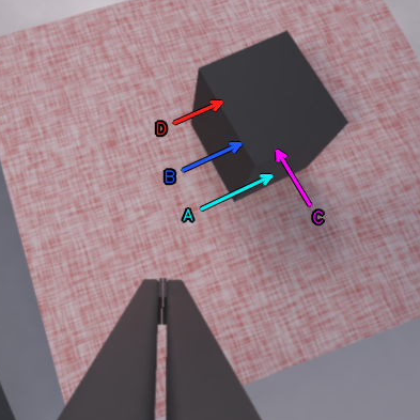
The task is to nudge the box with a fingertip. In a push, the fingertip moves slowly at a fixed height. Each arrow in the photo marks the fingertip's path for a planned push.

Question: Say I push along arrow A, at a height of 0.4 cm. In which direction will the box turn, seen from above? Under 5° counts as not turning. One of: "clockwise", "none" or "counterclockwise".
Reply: counterclockwise
